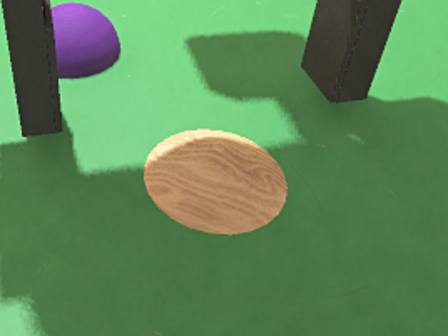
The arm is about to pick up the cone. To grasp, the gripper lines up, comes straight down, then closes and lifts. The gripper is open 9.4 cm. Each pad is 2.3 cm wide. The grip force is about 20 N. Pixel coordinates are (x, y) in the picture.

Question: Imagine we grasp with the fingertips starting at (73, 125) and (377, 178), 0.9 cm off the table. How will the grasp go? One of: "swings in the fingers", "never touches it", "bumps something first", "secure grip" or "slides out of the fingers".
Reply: slides out of the fingers
